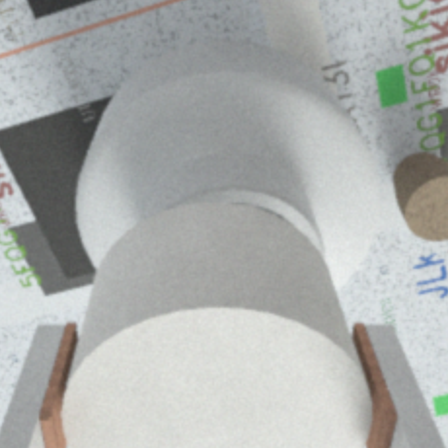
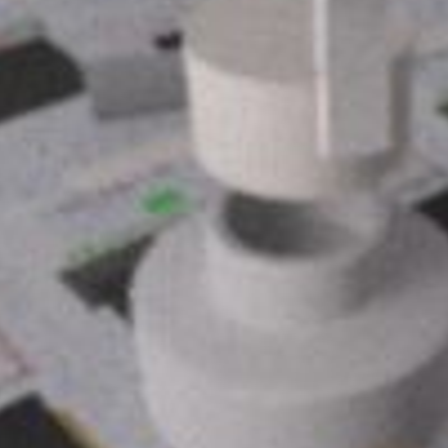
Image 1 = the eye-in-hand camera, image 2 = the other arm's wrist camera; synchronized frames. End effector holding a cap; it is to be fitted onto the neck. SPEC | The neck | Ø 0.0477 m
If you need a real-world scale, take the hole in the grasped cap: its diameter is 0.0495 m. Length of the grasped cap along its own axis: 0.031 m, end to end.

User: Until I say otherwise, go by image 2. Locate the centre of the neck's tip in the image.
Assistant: (299, 210)

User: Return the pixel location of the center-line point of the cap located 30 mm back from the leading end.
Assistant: (299, 30)

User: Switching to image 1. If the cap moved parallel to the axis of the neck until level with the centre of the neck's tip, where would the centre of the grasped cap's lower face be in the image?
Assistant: (211, 255)

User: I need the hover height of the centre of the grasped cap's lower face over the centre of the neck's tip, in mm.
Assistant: 18.0 mm

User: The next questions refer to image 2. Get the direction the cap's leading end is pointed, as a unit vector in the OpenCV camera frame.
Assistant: [-0.04, 0.80, 0.60]

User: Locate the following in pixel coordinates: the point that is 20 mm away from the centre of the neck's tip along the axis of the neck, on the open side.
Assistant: (296, 145)

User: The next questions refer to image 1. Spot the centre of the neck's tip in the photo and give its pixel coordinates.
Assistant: (232, 267)

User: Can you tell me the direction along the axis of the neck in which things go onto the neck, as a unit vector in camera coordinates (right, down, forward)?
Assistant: [0.00, -0.45, 0.89]

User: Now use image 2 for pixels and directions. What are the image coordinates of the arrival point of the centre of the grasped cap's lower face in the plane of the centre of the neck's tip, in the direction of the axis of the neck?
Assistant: (306, 195)

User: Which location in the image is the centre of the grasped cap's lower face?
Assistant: (303, 137)

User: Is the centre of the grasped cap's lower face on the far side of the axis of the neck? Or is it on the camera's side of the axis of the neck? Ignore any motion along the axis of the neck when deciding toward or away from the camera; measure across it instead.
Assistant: far side

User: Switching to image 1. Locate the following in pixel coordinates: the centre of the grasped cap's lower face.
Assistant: (212, 304)
